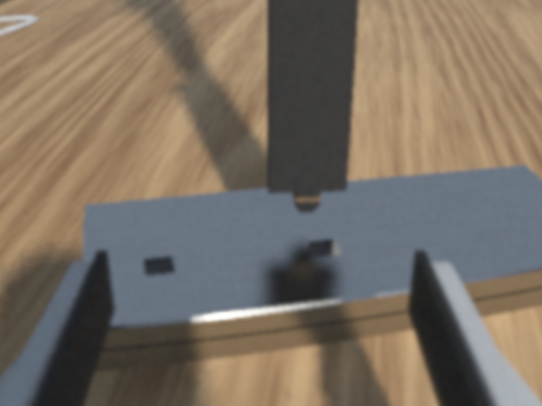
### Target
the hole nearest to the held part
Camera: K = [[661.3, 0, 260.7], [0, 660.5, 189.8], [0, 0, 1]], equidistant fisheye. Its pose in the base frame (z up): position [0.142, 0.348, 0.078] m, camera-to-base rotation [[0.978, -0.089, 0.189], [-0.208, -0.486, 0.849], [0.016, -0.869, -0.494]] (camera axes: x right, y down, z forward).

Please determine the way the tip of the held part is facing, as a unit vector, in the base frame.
[0.03, 0.03, -1.00]
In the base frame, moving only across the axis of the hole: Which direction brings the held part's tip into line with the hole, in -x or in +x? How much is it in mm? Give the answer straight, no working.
2 mm +x
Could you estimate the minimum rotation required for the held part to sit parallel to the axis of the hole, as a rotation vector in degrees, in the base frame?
[-2, 1, 0]
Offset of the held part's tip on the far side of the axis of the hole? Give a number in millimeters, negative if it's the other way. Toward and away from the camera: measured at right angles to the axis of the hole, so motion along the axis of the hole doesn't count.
+6
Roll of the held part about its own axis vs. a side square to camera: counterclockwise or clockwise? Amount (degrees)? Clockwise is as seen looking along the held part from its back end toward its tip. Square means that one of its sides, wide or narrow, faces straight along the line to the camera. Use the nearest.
Can't tell exactly from this view: somewhere between 16° clockwise and 16° counterclockwise. I'd look again from closer, or from another side.
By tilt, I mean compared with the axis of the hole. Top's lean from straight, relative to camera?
2° toward the camera.
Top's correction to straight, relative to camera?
2° away from the camera.
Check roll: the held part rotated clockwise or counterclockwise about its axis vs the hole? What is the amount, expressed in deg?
Unclear from this view: somewhere between 15° clockwise and 17° counterclockwise. I'd look again from closer, or from another side.
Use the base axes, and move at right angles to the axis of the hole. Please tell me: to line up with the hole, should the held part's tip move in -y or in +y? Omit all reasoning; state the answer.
-y
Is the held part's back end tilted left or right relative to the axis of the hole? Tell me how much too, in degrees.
1° left
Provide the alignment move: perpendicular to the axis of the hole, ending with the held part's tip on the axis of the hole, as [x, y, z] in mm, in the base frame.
[1.8, -6.9, 0.0]
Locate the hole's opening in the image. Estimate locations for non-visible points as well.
(324, 247)
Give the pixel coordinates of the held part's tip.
(305, 208)
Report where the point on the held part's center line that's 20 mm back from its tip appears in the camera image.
(309, 111)
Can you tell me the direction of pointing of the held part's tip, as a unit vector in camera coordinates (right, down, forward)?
[0.00, 0.85, 0.52]
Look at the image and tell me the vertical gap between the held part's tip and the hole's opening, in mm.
4
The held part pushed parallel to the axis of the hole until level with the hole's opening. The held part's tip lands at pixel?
(304, 228)
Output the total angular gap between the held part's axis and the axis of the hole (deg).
2
